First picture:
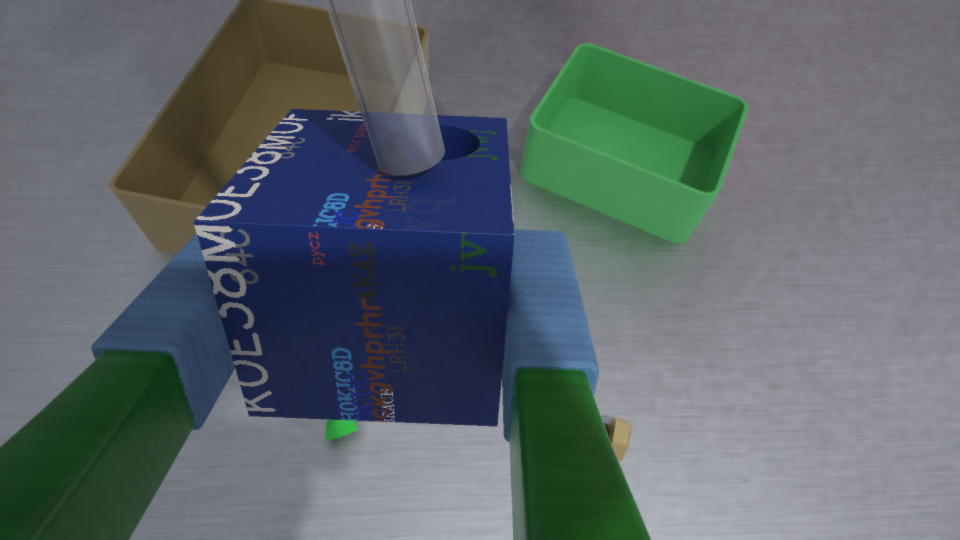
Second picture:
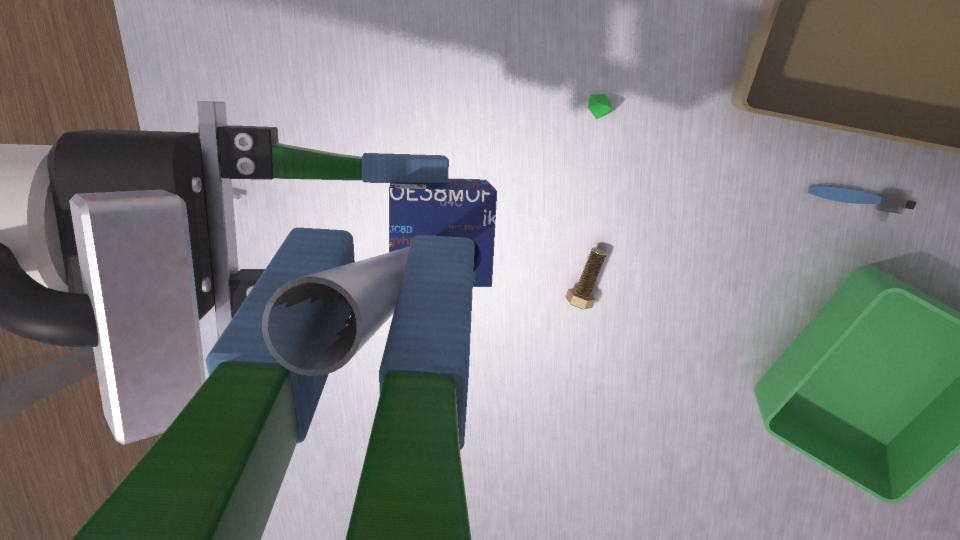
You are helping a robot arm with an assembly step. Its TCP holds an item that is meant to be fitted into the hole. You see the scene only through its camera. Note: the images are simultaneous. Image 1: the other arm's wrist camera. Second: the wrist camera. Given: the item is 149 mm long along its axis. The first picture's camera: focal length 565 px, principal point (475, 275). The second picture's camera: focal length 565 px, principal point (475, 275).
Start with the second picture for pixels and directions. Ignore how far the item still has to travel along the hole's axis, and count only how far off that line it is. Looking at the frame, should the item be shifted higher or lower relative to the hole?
Lower
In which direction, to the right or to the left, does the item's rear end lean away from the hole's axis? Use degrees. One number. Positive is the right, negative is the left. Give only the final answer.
-6
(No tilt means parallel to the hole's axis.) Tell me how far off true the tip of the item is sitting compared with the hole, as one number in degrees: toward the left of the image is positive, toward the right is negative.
-6°
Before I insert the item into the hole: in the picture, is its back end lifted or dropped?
Lifted
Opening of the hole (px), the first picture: (432, 141)
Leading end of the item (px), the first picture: (411, 157)
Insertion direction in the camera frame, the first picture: [-0.04, 0.82, 0.57]
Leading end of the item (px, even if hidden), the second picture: (432, 253)
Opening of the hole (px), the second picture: (461, 257)
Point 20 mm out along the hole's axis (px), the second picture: (467, 273)
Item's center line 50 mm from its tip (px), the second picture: (419, 261)
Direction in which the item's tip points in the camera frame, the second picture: [-0.01, -0.08, 1.00]
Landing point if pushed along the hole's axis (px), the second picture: (432, 251)
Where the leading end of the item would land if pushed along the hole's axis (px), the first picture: (411, 171)
